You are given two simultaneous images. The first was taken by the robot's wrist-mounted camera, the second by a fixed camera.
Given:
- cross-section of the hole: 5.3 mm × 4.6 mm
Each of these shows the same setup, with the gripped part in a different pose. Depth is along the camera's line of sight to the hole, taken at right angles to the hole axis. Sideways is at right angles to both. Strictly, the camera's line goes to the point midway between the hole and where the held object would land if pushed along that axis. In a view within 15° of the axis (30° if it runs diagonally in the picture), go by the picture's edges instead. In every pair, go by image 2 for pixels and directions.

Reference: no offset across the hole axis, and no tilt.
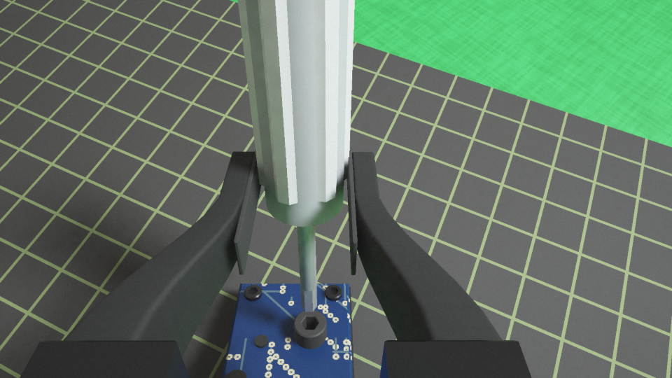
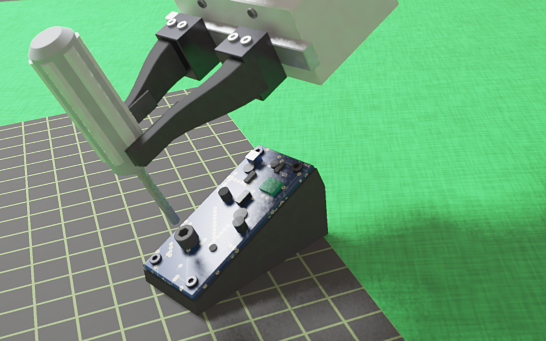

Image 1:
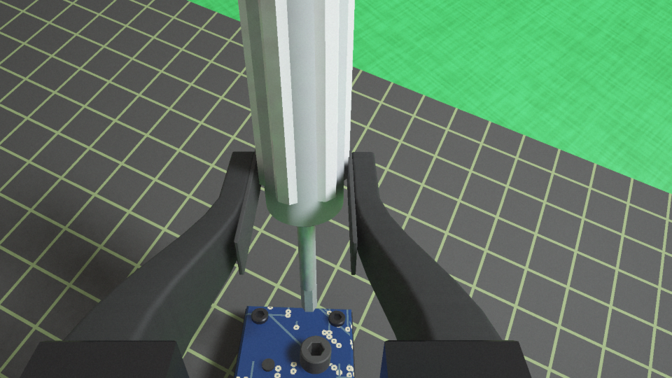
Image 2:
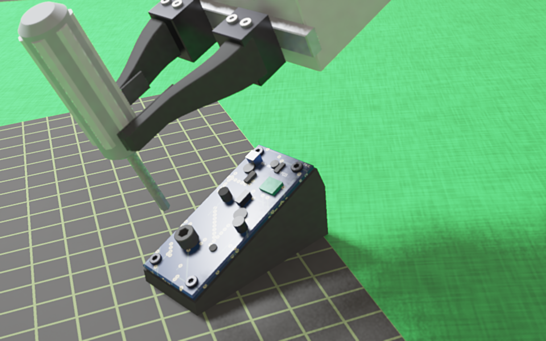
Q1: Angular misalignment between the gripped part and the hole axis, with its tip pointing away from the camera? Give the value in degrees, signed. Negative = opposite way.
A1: 3

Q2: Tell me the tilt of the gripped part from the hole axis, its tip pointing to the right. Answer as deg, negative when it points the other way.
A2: -1

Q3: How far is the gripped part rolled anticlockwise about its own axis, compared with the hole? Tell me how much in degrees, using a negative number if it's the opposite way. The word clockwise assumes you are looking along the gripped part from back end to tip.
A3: 0
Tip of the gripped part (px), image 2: (165, 207)
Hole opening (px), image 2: (183, 232)
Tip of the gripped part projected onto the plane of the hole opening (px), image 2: (185, 236)

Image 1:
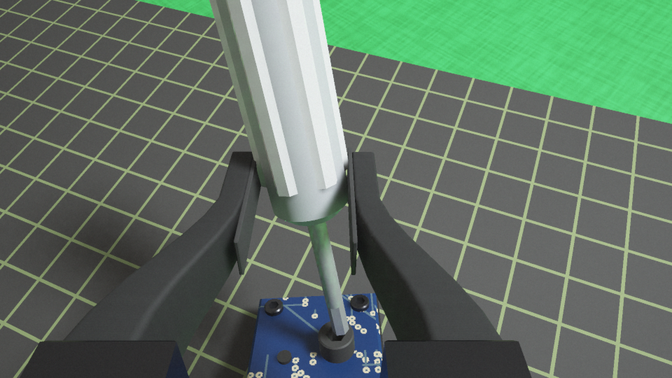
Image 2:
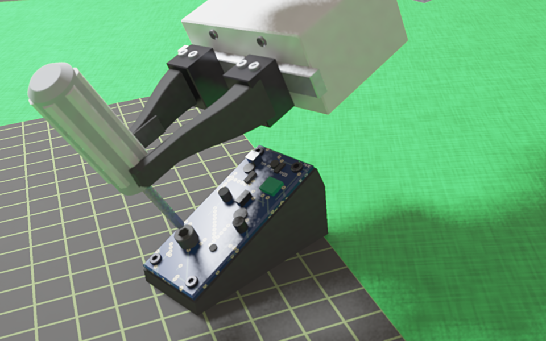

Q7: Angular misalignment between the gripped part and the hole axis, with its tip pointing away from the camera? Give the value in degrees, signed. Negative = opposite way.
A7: 8

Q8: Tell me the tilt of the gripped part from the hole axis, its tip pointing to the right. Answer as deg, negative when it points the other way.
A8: 5

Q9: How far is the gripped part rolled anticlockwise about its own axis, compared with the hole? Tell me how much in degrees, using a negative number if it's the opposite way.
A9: 0
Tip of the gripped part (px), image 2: (180, 225)
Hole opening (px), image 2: (183, 232)
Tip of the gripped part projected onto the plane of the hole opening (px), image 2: (183, 229)

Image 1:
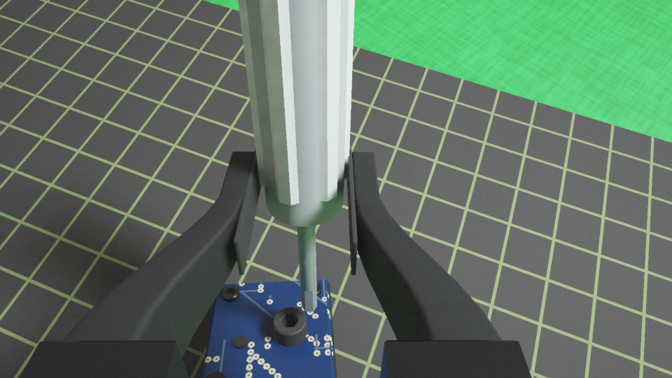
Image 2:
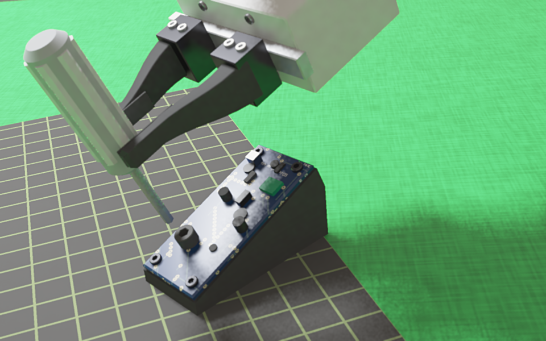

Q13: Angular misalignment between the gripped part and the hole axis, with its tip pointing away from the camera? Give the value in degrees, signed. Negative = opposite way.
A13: 0

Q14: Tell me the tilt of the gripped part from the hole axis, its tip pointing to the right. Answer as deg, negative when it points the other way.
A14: 0

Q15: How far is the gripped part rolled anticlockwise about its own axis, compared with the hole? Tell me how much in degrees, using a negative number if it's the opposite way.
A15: -2

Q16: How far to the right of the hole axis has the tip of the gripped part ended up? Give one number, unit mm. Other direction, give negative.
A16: -2
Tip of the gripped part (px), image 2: (169, 220)
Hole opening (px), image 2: (183, 232)
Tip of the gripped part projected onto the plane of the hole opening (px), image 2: (175, 228)

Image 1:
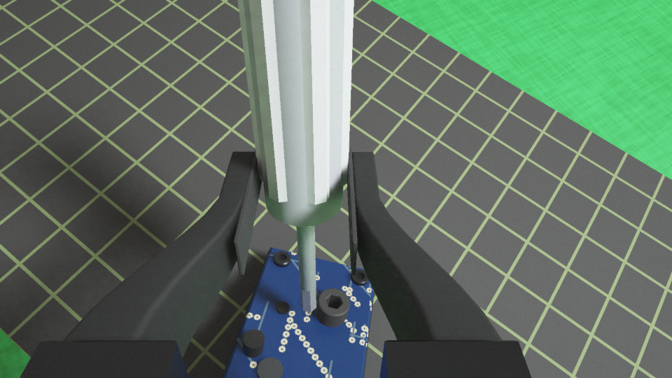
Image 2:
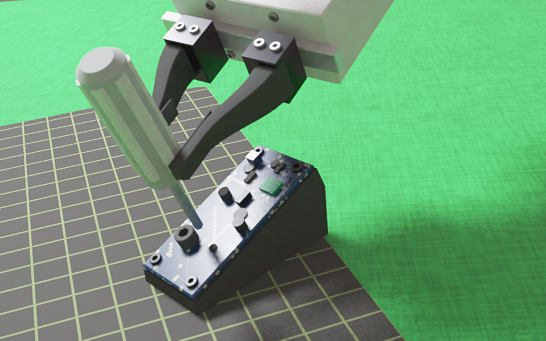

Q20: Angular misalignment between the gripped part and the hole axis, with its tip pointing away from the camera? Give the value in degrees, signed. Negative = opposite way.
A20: 9

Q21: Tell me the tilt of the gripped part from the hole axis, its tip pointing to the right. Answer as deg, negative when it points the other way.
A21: -1

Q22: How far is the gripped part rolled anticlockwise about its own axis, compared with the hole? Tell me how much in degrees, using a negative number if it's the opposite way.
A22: -4

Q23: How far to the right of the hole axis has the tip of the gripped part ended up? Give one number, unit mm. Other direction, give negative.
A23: 7
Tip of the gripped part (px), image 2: (199, 226)
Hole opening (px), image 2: (183, 232)
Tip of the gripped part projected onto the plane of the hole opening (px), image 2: (200, 229)
